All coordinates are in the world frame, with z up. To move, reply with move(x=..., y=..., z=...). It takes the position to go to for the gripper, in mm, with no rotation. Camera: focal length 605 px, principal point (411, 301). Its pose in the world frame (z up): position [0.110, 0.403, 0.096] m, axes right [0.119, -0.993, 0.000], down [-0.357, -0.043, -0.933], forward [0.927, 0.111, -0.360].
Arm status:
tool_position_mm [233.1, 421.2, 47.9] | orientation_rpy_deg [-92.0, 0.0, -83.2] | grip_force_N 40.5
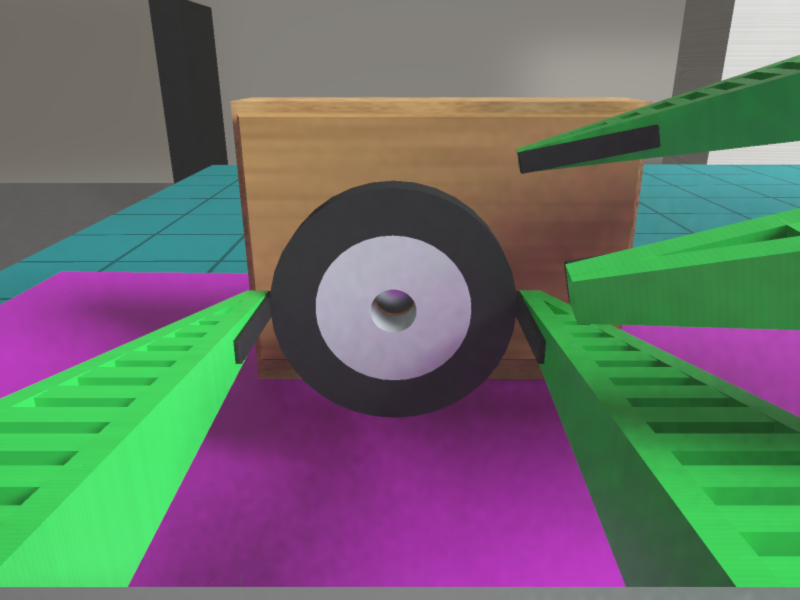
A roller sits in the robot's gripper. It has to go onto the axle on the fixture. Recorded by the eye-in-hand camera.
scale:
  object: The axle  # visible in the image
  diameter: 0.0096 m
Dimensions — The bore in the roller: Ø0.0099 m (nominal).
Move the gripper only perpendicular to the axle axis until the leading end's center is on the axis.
move(x=233.1, y=421.2, z=47.8)
